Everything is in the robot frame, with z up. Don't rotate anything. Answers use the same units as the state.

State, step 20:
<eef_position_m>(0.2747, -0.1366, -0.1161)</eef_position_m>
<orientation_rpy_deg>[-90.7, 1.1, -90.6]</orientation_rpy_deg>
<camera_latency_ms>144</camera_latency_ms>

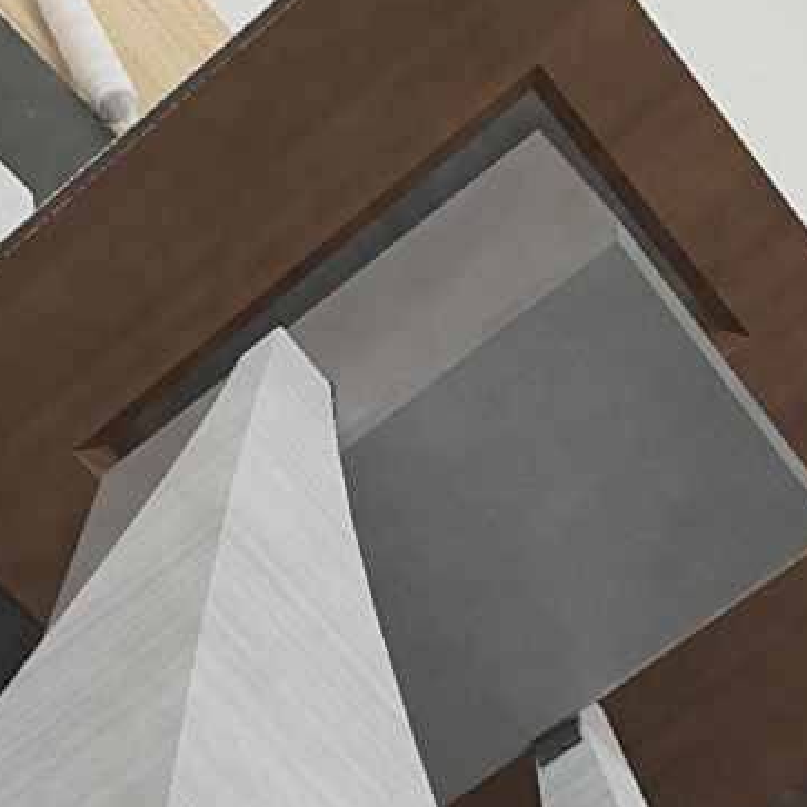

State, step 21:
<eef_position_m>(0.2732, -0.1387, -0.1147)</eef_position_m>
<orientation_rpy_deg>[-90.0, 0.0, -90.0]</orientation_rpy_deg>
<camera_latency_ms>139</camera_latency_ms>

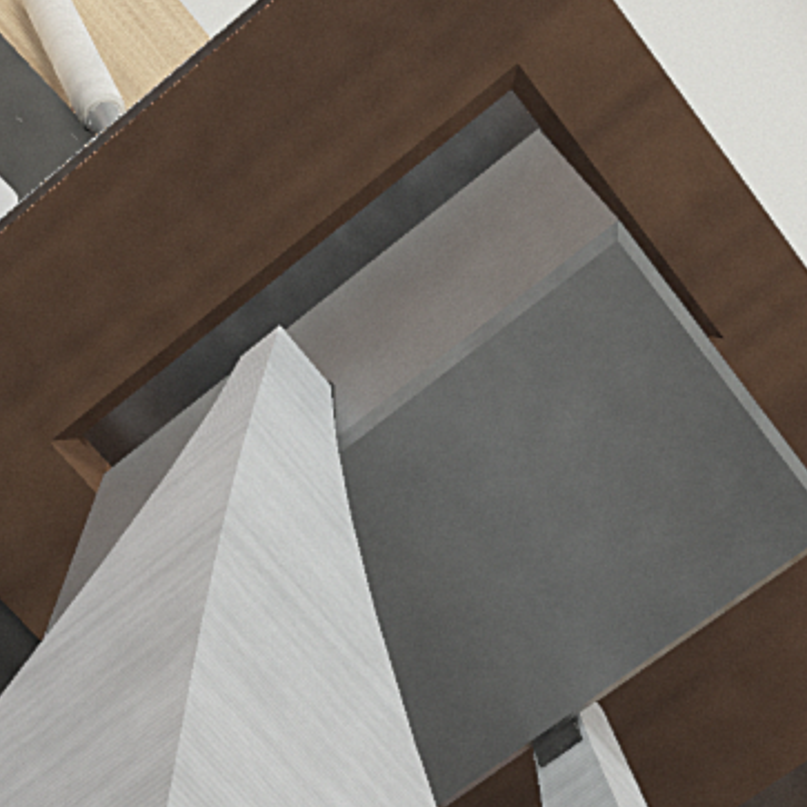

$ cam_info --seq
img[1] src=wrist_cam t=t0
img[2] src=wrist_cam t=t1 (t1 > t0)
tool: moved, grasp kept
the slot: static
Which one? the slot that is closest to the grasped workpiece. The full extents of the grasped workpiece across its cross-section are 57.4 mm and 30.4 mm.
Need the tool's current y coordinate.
-0.1387
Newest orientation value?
[-90.0, 0.0, -90.0]
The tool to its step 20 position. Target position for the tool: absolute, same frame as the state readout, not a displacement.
(0.2747, -0.1366, -0.1161)
